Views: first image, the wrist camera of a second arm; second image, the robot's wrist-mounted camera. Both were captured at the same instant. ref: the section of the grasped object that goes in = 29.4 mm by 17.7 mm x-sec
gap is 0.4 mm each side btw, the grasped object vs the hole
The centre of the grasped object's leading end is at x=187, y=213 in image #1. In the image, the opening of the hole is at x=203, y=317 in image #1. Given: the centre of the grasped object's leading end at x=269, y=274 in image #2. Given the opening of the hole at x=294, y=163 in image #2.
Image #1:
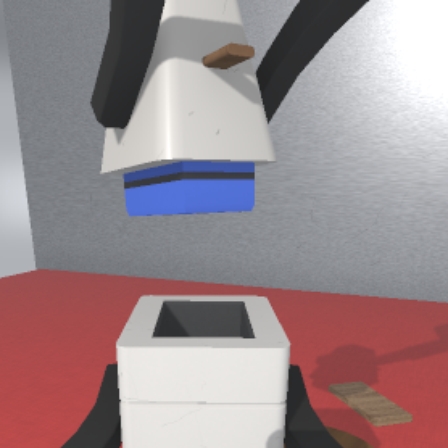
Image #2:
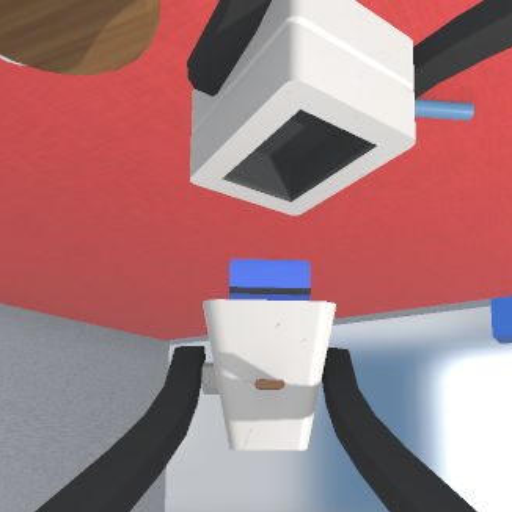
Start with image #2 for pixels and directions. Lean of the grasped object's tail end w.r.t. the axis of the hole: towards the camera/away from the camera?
away

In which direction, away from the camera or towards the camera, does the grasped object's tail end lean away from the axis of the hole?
away

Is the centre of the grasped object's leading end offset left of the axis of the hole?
yes

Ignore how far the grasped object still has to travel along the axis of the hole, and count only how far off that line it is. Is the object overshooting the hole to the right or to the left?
left

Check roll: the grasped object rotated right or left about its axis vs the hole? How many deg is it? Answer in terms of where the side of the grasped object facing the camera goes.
left, 31.7 degrees

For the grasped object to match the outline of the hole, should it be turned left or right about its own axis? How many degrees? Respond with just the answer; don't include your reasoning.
right, 31.7 degrees

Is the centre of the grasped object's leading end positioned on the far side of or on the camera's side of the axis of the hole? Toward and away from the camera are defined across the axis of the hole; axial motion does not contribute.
far side

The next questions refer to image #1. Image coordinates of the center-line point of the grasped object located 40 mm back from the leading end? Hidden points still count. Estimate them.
x=176, y=14

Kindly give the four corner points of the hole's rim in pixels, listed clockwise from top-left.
x=166, y=301, x=241, y=301, x=251, y=337, x=155, y=336

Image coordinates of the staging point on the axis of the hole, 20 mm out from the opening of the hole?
x=204, y=222

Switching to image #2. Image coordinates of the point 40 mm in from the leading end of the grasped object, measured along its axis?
x=268, y=436

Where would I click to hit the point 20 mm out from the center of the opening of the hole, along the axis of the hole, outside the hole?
x=294, y=249

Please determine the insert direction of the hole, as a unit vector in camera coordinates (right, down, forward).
[0.00, -0.99, 0.13]

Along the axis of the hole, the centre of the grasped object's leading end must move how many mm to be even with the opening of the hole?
20.6 mm

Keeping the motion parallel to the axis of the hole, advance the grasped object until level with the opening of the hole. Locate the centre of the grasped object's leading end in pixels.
x=270, y=196

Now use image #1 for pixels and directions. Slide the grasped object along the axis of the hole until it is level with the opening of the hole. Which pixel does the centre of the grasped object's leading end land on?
x=187, y=300
